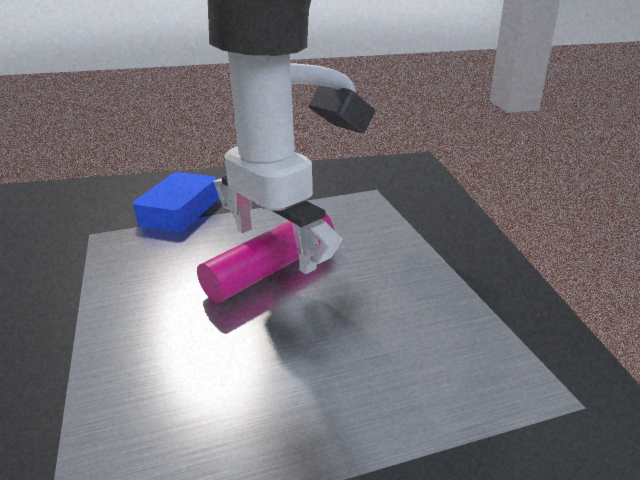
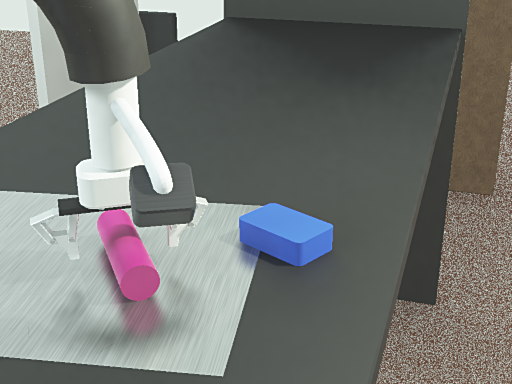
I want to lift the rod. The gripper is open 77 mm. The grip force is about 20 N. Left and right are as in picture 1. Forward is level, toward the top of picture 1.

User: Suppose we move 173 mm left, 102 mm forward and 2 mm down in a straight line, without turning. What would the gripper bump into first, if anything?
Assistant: The rod
